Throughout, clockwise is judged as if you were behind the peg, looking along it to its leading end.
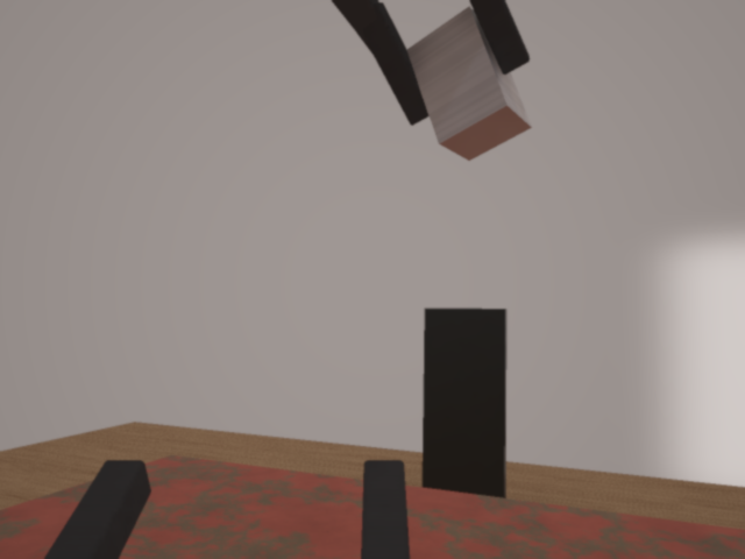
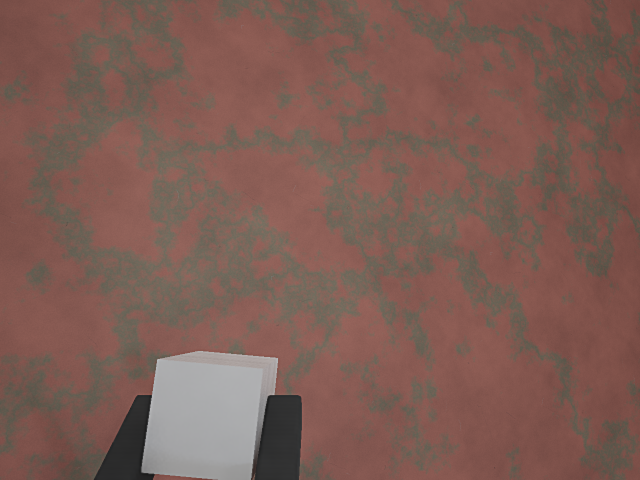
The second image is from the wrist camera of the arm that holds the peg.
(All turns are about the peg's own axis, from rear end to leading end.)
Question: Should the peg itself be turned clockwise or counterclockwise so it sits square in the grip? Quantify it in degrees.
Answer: counterclockwise, 5 deg
